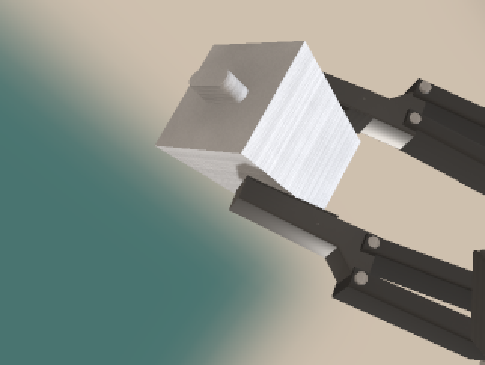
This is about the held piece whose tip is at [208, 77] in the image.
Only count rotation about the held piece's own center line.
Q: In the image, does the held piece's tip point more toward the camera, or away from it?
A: toward
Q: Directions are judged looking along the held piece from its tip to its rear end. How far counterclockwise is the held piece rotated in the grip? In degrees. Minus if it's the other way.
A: -10.6
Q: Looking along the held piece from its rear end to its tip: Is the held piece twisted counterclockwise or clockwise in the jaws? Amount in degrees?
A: counterclockwise, 10.6°
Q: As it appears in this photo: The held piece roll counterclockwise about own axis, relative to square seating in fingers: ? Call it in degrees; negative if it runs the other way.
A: -10.6
